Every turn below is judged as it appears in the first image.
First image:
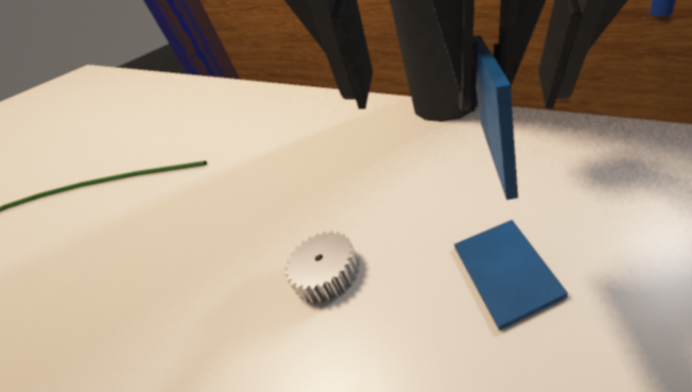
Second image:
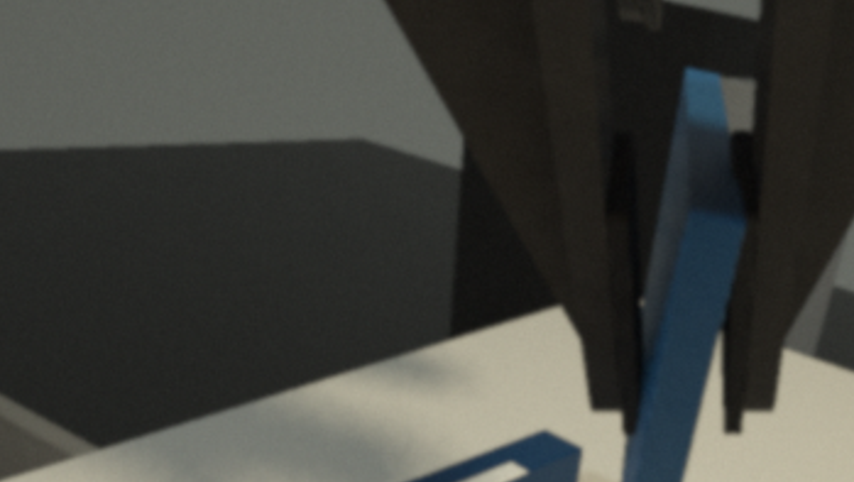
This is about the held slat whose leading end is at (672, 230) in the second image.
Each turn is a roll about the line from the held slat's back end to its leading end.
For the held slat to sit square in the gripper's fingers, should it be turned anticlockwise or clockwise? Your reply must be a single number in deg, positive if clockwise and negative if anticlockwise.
+11.3
